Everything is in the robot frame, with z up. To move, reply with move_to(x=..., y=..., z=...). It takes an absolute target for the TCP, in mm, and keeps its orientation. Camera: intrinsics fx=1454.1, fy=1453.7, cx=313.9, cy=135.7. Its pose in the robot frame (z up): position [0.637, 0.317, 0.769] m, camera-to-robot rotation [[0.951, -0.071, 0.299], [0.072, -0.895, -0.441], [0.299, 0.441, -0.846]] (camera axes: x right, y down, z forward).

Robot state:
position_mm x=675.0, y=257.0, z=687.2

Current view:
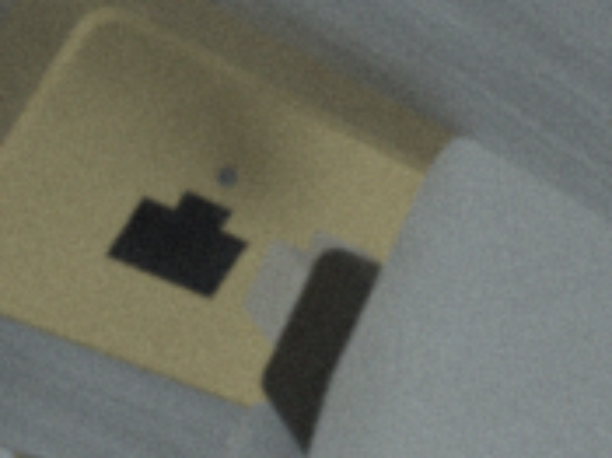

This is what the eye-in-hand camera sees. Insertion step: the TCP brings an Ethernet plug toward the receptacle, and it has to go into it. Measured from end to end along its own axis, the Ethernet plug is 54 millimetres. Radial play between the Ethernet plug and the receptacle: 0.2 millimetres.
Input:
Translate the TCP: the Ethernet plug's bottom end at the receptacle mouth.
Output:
move_to(x=665.1, y=256.3, z=676.1)
